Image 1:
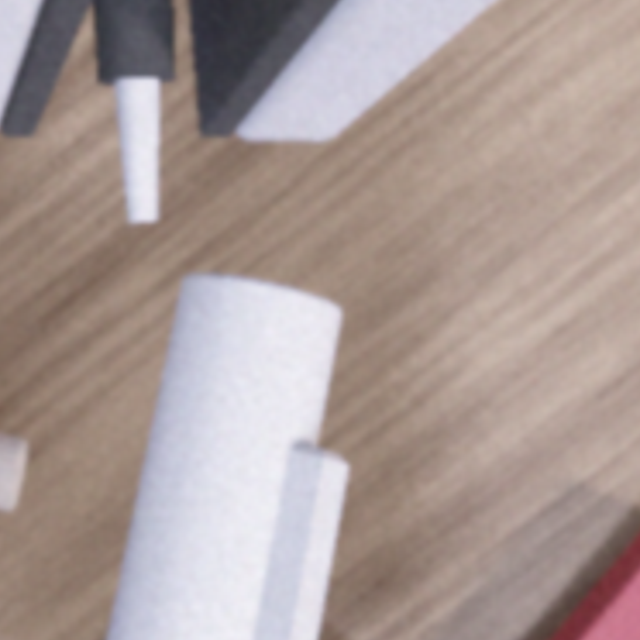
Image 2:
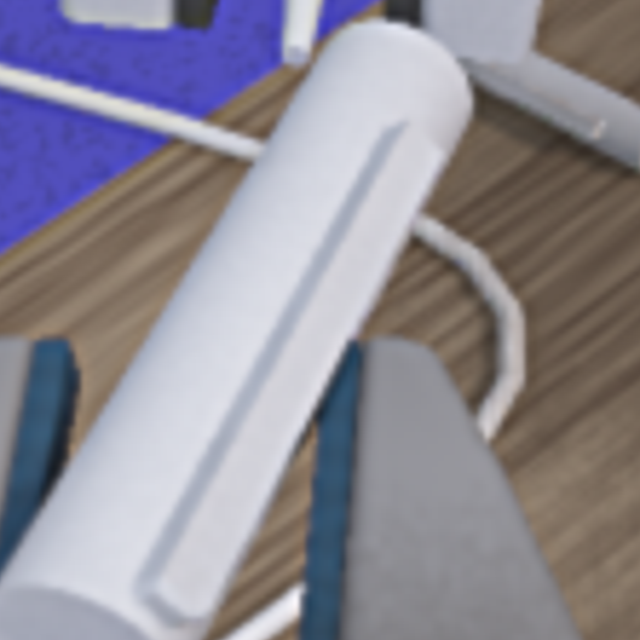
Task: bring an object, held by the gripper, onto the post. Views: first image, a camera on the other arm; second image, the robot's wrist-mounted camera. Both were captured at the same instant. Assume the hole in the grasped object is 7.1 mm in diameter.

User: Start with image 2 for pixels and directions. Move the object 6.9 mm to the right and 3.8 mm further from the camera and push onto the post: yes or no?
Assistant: No. That move goes the wrong way. Swing the object's back end 16 degrees to the right and 4 degrees further from the camera, pivoting on its leading end. Move the object 6.9 mm to the left and 3.8 mm further from the camera. Then push it straight on.
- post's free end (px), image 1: (142, 220)
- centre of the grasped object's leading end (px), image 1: (261, 292)
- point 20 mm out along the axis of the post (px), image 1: (155, 516)
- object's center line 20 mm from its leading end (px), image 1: (201, 595)
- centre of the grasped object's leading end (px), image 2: (397, 83)
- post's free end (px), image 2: (295, 56)
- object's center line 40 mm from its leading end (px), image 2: (137, 547)
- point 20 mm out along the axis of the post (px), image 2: (263, 284)
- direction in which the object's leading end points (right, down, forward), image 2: [0.26, -0.61, 0.74]
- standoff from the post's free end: 5.1 mm
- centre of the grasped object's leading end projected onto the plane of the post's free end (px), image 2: (402, 28)
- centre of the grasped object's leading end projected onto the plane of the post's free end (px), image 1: (257, 215)
